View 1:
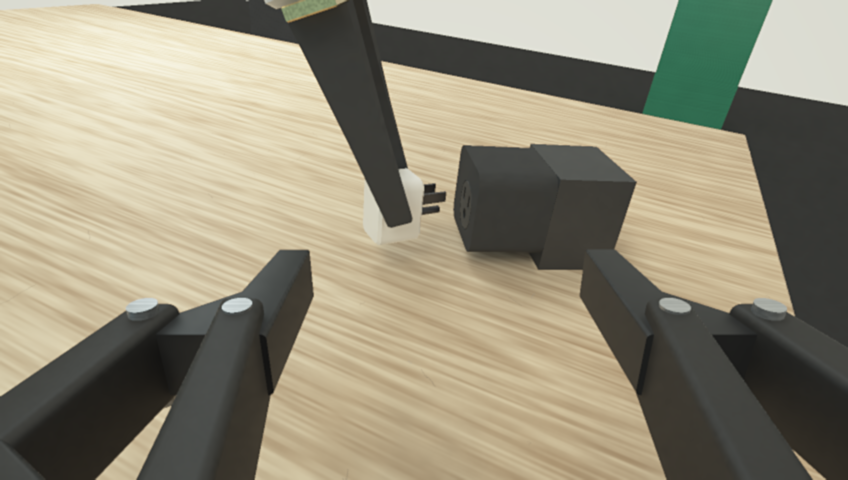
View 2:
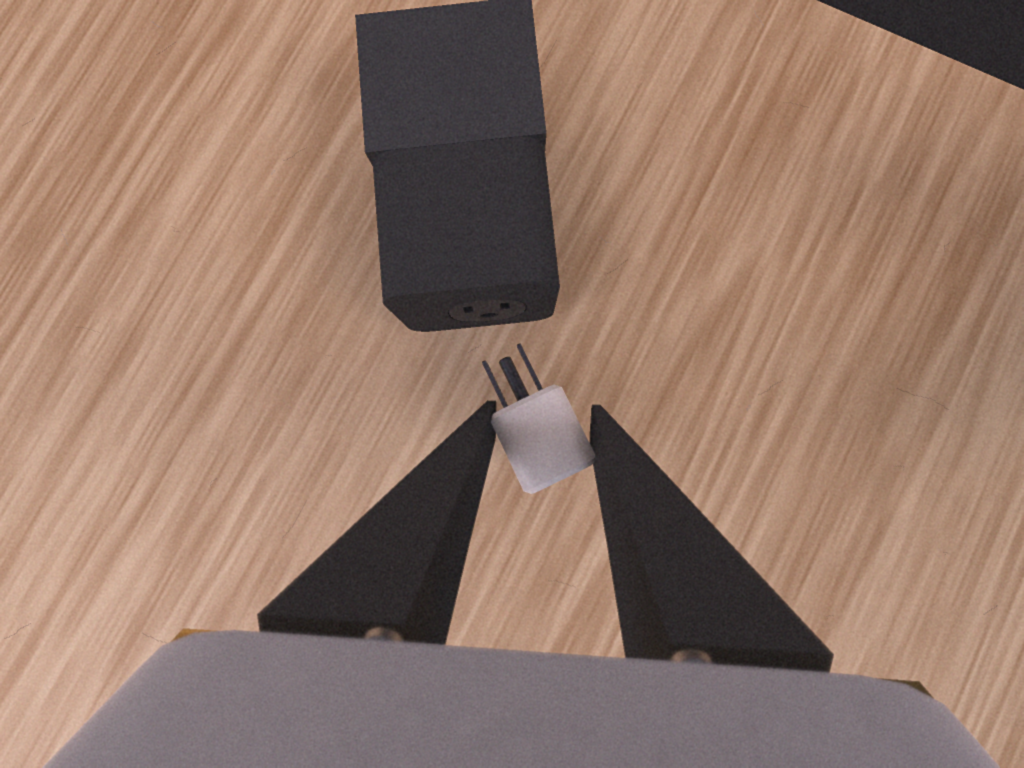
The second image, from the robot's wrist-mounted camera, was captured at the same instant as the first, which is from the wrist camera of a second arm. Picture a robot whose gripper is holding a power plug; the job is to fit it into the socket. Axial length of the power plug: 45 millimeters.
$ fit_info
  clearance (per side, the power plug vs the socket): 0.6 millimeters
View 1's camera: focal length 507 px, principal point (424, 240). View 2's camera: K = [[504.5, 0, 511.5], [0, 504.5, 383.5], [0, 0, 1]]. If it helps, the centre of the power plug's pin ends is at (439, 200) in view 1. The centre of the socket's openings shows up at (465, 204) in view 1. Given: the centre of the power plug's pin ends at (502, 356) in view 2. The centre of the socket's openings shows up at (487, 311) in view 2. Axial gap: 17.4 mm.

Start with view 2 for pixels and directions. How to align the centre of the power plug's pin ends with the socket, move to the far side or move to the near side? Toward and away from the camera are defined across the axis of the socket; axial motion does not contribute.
Far side

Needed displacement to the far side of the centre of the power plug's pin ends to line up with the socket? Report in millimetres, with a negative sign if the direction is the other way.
5.0

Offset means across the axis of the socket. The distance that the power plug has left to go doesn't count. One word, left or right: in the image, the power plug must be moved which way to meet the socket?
left

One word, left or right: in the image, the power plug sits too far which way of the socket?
right

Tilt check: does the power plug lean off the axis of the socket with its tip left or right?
Left

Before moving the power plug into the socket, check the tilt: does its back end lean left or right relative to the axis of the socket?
Right

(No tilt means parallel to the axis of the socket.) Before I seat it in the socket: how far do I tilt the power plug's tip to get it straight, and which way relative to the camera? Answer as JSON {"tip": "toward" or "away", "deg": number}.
{"tip": "toward", "deg": 1.7}

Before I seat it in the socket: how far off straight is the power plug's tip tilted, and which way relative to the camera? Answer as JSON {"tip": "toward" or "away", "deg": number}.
{"tip": "away", "deg": 1.7}
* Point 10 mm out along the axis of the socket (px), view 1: (449, 204)
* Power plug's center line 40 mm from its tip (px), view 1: (378, 208)
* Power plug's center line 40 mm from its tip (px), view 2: (554, 462)
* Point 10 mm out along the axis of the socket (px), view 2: (490, 338)
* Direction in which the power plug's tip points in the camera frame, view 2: [-0.43, -0.89, 0.12]
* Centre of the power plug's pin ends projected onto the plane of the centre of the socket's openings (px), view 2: (497, 306)
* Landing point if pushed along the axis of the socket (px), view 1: (467, 200)
